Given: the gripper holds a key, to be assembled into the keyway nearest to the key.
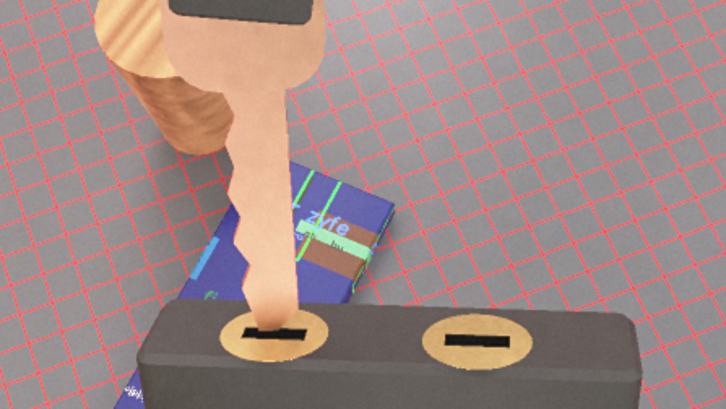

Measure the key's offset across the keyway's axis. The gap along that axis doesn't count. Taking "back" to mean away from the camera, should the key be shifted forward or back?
forward
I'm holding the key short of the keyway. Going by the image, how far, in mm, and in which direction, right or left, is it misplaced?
0.7 mm, left
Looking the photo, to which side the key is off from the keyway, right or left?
Left
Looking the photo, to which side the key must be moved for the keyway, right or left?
Right
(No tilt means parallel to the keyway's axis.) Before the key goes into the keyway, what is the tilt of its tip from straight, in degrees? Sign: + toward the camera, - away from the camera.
+1.8°
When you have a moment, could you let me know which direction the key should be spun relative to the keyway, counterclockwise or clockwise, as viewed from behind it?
Clockwise
